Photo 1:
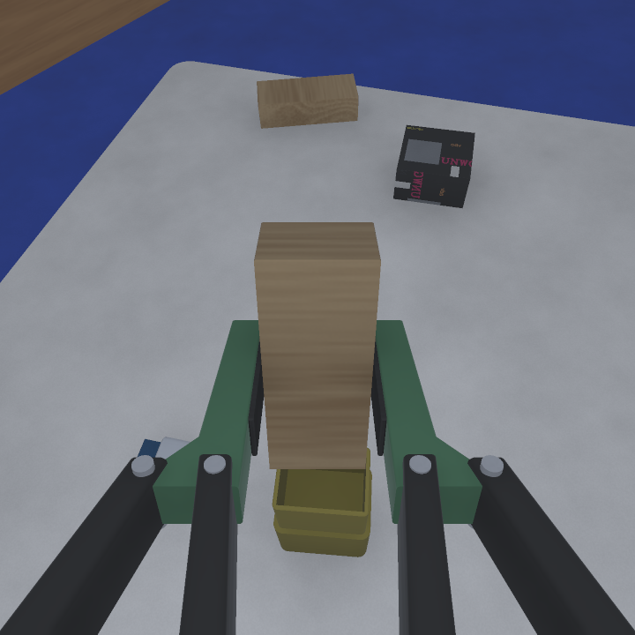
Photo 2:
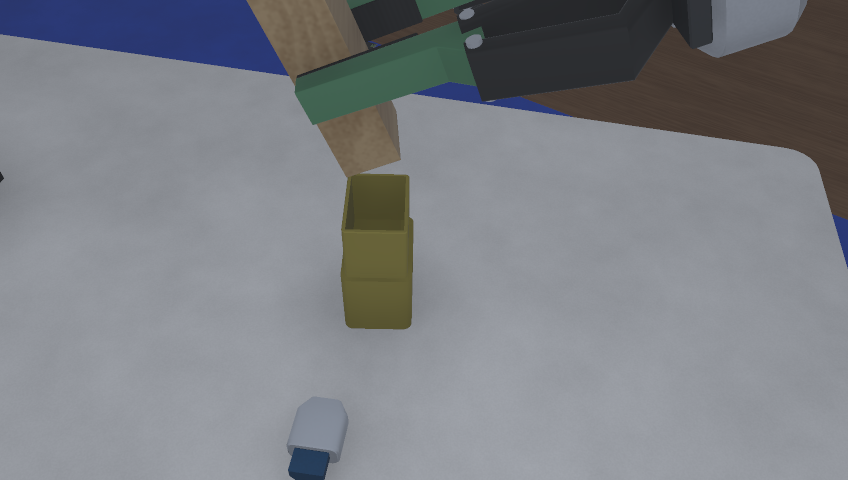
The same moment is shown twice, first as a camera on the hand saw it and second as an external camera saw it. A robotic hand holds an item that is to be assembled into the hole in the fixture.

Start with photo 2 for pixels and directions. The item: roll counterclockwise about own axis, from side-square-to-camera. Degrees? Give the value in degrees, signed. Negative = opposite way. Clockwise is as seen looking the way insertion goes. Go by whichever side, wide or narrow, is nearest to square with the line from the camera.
-14
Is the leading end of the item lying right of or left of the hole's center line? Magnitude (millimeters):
Left, 0.7 mm
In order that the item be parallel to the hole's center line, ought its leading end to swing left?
Yes
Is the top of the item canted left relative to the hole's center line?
Yes
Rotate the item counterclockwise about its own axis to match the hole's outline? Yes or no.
No
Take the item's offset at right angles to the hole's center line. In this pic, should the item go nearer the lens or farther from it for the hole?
Farther
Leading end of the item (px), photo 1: (317, 444)
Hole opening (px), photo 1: (322, 477)
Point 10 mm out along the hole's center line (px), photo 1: (322, 467)
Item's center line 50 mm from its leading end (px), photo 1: (317, 321)
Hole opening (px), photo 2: (376, 201)
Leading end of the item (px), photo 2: (372, 143)
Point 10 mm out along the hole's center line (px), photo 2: (376, 183)
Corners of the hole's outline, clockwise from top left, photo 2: (351, 175), (406, 176), (404, 230), (344, 229)
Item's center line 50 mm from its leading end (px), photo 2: (314, 28)
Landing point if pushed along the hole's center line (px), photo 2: (375, 203)
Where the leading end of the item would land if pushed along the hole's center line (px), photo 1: (319, 475)
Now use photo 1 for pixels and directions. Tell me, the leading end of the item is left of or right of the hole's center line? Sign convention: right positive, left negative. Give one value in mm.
-1.0
